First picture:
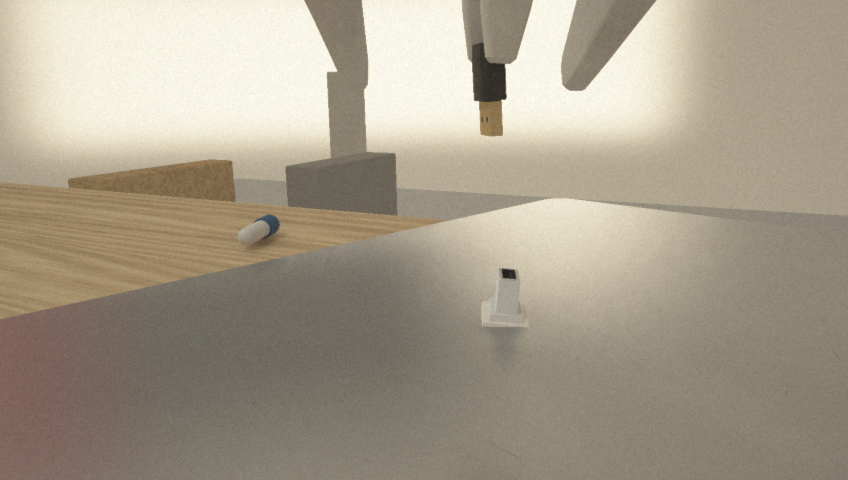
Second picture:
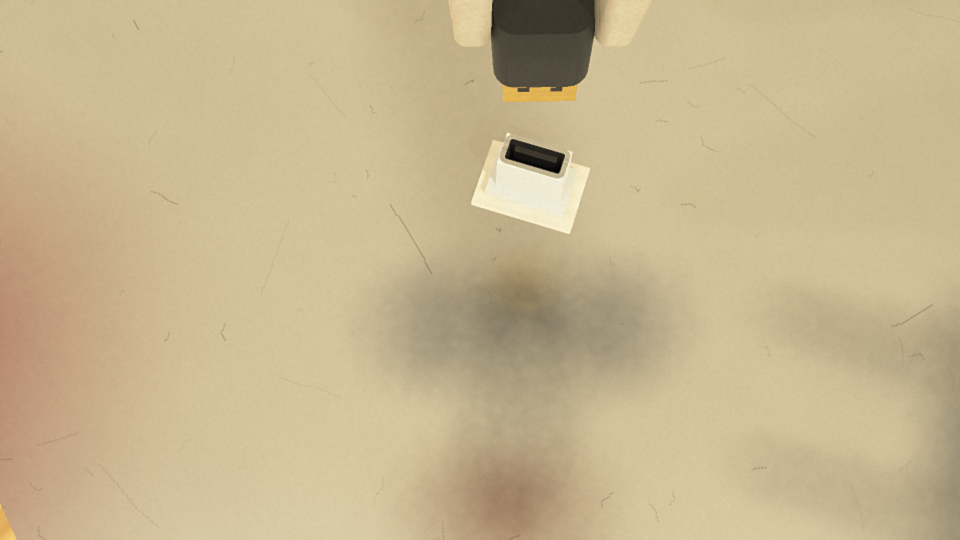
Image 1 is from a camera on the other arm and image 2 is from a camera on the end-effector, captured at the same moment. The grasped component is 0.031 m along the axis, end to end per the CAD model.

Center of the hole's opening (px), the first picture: (508, 274)
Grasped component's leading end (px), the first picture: (491, 135)
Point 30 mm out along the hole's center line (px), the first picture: (517, 194)
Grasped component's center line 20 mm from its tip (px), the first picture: (488, 77)
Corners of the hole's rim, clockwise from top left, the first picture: (501, 268), (514, 269), (516, 279), (502, 278)
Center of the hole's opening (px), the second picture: (534, 156)
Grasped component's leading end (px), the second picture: (539, 89)
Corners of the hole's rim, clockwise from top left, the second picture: (511, 138), (565, 154), (559, 174), (504, 158)
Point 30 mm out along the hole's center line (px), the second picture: (543, 89)
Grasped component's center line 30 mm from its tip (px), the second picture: (543, 9)
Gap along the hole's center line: 50 mm
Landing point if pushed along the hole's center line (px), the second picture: (525, 203)
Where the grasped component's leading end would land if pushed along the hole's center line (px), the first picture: (478, 272)
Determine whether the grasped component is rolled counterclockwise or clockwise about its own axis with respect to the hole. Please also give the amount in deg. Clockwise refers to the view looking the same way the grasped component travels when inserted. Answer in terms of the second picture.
Counterclockwise, 18°
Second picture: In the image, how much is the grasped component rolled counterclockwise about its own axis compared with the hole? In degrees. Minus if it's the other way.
+18
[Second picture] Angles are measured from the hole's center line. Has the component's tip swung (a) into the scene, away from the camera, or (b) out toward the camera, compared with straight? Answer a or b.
a
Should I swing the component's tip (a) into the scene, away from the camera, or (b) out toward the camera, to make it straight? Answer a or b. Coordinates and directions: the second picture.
b
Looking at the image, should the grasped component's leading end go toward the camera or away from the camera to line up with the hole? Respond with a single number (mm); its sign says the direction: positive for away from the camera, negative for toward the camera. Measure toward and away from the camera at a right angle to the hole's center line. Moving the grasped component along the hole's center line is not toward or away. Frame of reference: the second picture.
+11
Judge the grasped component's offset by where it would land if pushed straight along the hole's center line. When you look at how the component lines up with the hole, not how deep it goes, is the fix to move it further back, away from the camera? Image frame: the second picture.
Yes
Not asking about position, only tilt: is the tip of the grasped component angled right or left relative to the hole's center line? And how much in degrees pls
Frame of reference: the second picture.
Right, 1°
